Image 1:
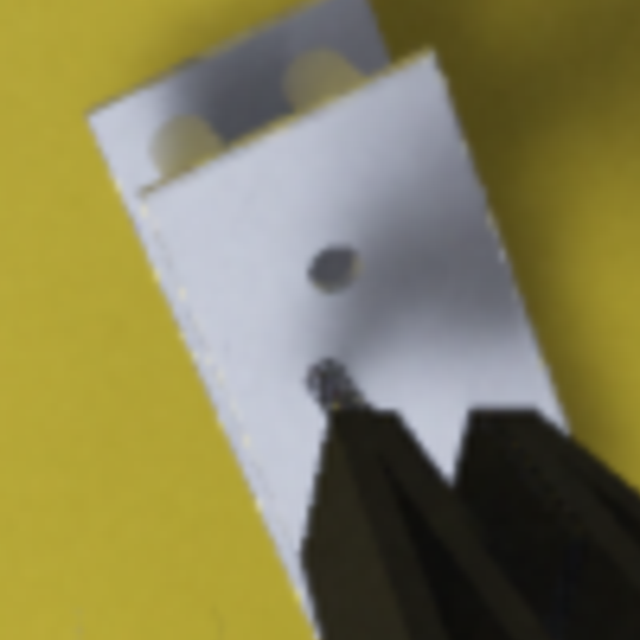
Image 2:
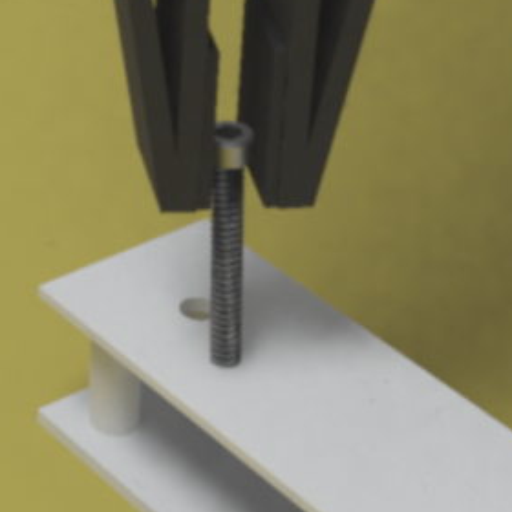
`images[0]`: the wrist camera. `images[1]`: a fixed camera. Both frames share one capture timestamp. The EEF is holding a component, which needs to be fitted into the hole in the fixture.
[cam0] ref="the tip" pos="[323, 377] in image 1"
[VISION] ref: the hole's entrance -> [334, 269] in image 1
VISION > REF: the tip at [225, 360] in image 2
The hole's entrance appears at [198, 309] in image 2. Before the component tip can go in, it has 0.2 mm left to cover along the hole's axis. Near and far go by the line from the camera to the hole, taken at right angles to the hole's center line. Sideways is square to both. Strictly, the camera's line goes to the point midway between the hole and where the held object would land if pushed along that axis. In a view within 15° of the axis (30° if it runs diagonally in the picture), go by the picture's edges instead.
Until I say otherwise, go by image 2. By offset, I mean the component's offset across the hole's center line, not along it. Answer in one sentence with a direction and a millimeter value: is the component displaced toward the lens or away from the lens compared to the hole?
It is displaced 8.0 mm toward the lens.

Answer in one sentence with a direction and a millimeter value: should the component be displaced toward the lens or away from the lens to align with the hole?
It should be displaced 8.0 mm away from the lens.

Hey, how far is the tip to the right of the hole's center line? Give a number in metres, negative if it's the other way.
0.0027

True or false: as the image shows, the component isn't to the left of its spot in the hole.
True

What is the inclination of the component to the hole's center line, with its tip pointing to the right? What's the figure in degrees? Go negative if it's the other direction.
1.5
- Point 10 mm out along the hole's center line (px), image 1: [381, 330]
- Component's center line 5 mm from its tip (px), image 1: [345, 407]
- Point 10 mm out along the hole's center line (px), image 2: [202, 222]
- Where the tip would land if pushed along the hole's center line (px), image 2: [225, 362]
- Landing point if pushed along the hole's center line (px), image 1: [323, 375]

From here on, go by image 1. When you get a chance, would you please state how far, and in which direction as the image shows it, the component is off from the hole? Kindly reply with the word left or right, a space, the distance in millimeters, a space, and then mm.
left 4.9 mm
